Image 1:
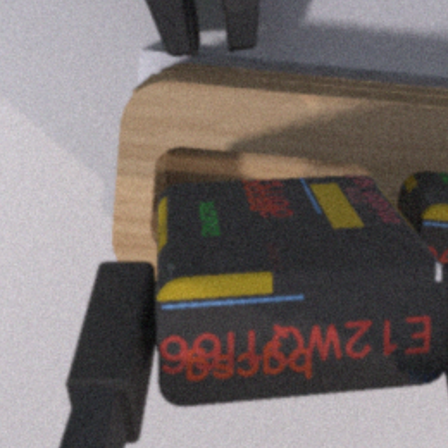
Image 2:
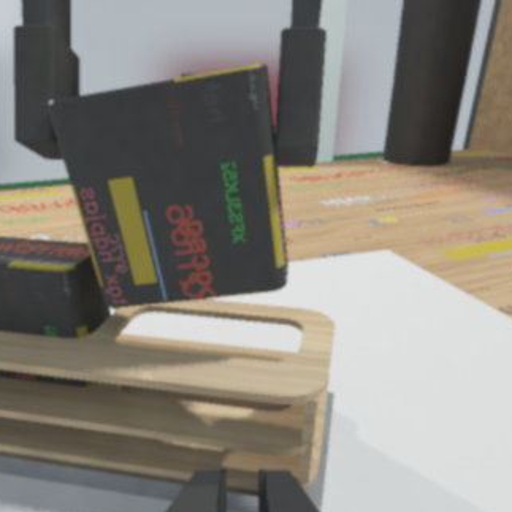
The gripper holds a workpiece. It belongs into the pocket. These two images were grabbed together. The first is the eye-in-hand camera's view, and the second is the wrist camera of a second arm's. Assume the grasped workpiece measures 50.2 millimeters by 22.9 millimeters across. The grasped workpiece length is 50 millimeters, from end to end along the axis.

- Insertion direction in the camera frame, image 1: [0.00, -0.13, 0.99]
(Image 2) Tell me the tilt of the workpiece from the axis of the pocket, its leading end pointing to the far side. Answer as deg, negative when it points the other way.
-4
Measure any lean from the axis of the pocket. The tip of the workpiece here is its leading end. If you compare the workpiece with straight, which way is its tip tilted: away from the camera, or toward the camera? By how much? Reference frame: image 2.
Toward the camera, 4 degrees
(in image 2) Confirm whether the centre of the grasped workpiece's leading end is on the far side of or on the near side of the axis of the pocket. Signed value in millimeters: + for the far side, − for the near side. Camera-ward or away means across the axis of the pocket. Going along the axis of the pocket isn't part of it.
0.0
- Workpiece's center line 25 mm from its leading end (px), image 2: (181, 194)
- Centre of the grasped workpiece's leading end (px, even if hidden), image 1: (270, 226)
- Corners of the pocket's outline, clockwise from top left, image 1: (156, 144), (378, 166), (365, 271), (147, 250)
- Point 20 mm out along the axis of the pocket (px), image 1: (258, 237)
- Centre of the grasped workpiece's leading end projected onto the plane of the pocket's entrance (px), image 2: (201, 331)
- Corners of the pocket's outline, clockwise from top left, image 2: (139, 304), (305, 320), (294, 364), (104, 343)
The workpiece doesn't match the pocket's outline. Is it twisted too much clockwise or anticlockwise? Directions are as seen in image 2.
anticlockwise
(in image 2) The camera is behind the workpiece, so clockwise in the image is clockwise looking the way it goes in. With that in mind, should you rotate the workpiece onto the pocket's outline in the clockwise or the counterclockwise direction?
Rotate it in the clockwise direction.
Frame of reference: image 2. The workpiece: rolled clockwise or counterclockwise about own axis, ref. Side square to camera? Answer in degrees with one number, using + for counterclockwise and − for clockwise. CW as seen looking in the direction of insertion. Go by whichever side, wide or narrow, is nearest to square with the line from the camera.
-14
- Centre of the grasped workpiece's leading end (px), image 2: (199, 285)
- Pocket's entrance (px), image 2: (209, 331)
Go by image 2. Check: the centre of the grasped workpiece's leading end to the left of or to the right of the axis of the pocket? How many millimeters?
2.4 mm left
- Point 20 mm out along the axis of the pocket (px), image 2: (207, 266)
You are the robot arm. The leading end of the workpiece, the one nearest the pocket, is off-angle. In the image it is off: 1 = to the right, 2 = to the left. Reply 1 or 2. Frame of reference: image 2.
1
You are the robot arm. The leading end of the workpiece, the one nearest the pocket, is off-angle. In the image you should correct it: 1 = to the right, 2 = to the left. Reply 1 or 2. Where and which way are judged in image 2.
2
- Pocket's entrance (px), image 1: (262, 208)
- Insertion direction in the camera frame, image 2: [-0.01, 0.84, 0.54]
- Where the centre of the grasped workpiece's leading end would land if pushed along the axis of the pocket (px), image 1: (272, 206)
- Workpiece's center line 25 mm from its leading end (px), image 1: (286, 272)
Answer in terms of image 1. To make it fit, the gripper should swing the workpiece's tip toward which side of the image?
Right
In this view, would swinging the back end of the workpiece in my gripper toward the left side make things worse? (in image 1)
No
